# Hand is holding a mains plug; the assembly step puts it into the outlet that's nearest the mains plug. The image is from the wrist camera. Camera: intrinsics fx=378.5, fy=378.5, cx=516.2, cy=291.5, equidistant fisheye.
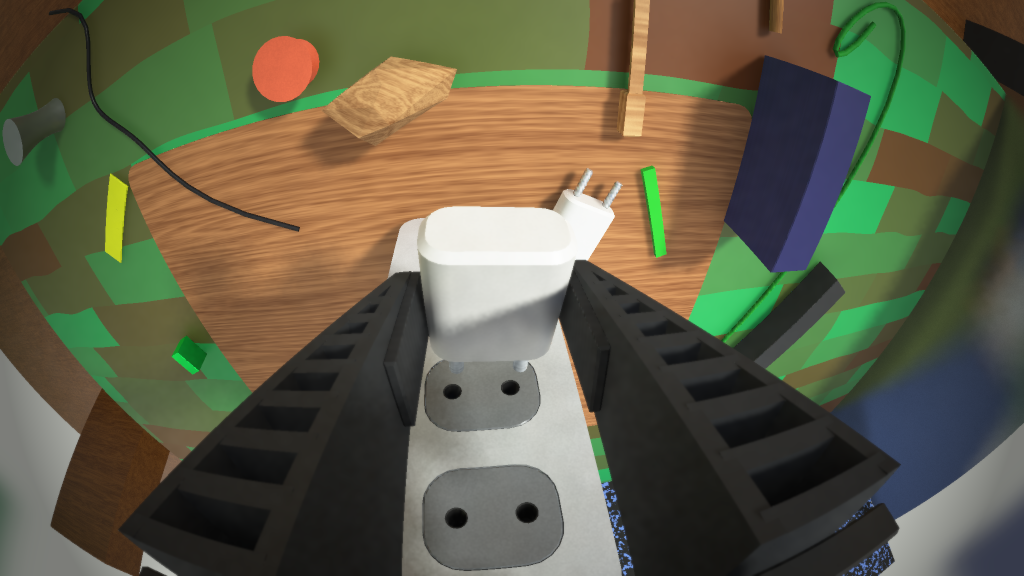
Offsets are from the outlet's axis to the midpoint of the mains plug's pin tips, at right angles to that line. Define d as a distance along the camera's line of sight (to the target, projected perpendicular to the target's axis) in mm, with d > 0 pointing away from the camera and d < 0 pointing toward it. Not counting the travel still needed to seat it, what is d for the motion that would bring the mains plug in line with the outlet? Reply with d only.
1

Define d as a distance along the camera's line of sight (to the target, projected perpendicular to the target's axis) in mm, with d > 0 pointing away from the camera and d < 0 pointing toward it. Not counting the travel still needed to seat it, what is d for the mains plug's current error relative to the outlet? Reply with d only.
-1

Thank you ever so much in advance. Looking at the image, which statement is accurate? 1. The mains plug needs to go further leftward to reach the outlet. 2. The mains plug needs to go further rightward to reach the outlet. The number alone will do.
1

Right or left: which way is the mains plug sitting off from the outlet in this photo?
right

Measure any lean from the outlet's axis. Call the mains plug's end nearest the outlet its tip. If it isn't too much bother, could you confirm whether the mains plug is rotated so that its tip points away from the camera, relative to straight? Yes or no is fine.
Yes

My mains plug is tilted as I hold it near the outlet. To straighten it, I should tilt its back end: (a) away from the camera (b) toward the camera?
a

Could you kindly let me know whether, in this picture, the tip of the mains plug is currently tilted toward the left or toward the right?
The tip is tilted toward the left.

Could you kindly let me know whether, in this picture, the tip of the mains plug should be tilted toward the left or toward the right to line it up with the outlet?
The tip should be tilted toward the right.
